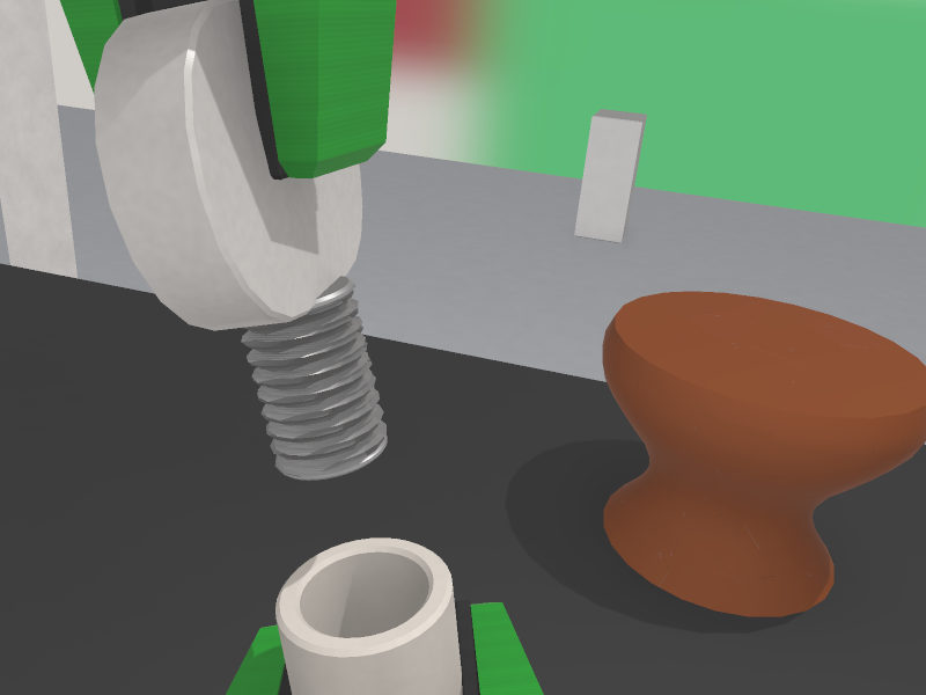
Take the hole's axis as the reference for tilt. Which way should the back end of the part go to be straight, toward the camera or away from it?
Toward the camera, by 3°.

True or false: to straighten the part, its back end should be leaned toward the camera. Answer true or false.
true

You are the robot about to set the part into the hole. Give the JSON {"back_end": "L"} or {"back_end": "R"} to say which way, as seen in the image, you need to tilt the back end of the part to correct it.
{"back_end": "R"}

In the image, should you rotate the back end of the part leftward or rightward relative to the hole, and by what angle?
Rightward, 4°

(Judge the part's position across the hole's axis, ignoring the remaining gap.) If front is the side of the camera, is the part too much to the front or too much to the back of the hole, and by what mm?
Too much to the back, 7 mm.

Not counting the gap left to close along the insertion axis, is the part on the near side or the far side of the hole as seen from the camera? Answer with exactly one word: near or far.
far

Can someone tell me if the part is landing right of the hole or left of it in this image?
It's landing left of it.

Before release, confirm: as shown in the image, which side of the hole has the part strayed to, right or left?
Left

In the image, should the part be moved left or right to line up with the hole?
Right
